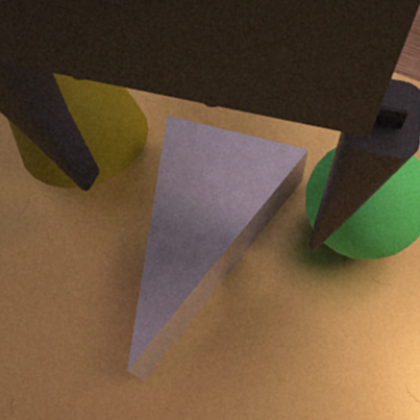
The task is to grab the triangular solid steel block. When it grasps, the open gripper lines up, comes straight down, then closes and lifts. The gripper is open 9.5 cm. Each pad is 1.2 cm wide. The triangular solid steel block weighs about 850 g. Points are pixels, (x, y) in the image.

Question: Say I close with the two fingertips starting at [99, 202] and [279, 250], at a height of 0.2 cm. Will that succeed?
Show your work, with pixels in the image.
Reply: Way in: clear.
The fingers overlap it by 2.3 cm from their tips.
Width at the pads: 4.7 cm
Once gripped, the pads press on it about 20° from head-on.
Weight: about 850 g
Center of mass: [209, 209], 0.7 cm horizontally from the middle of where it's gripped
The pads can hold that.
Answer: Yes
